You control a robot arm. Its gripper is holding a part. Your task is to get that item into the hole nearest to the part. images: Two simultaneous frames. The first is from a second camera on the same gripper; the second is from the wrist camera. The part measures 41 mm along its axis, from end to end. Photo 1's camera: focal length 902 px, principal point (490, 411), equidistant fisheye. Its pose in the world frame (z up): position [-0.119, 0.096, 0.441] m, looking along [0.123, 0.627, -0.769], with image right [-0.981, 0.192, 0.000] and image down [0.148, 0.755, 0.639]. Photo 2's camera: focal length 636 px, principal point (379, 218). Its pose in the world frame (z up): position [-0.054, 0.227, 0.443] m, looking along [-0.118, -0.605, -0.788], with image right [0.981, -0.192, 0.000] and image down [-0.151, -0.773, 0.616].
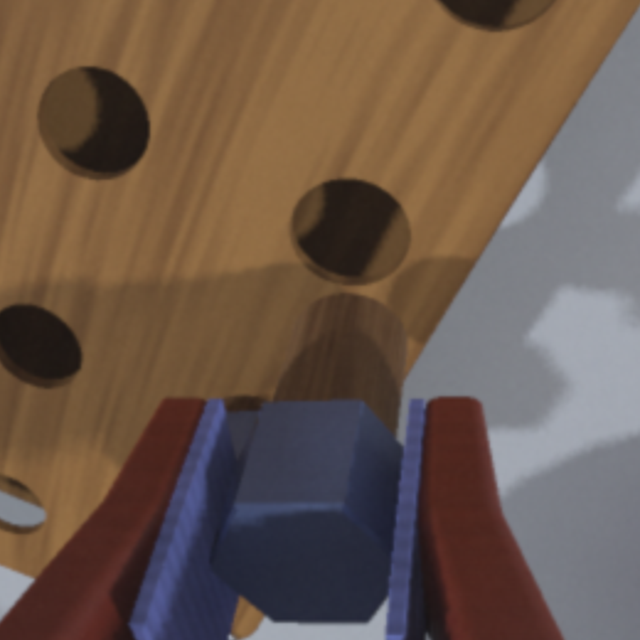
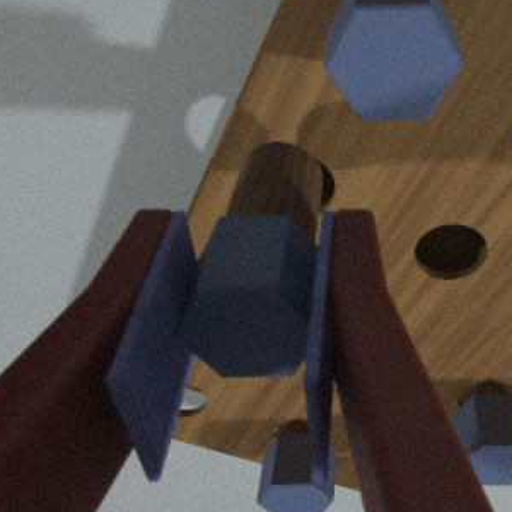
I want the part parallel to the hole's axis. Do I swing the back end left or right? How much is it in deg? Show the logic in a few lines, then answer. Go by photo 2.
Leading end at (281, 177)
30 mm back along its center line: (258, 284)
If it were straight, that would be at (258, 284)
The difference has a component of 0.0 px left
At about 6.42 px/mm, that's 0.0 / 6.42 = 0.0 mm
Its back end leans asin(0.0 / 30) = 0° that way
Answer: 0 degrees
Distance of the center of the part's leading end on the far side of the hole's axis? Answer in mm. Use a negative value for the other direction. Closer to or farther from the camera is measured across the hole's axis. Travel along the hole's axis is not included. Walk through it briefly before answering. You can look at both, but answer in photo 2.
Photo 2: leading end at (281, 177), hole at (295, 187)
Photo 1: leading end at (350, 342), hole at (349, 233)
Let g be the gap along the axis, d the offset away from photo 2's camera, and s the offset to the right in photo 2
s ≈ -3.2 mm
In photo 2 it looks -1.4 mm out along the axis: 0.59 g + 0.81 d + 0.02 s = -1.4
In photo 1 it looks 14.4 mm out along the axis: 0.49 g - 0.87 d + 0.06 s = 14.4
Solving: g = 11.7 mm, d = -10.2 mm
Answer: -10.2
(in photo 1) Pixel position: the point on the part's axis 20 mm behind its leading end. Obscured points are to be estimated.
(330, 438)
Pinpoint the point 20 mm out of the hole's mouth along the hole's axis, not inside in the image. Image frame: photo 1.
(328, 311)
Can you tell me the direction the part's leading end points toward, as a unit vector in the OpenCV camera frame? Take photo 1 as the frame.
[0.00, -0.64, 0.77]
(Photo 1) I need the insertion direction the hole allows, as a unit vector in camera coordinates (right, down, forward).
[0.00, -0.64, 0.77]
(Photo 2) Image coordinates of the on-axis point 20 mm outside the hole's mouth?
(285, 246)
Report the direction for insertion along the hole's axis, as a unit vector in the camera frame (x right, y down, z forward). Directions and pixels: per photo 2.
[0.00, -0.62, 0.79]
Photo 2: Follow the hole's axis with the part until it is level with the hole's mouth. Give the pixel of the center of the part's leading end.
(288, 145)
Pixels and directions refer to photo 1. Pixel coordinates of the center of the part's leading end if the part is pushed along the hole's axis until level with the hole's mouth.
(360, 296)
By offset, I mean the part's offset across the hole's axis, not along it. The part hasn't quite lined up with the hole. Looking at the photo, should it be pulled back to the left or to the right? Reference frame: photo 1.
It should be pulled back to the left.
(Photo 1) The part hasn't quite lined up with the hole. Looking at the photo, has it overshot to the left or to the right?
It has overshot to the right.
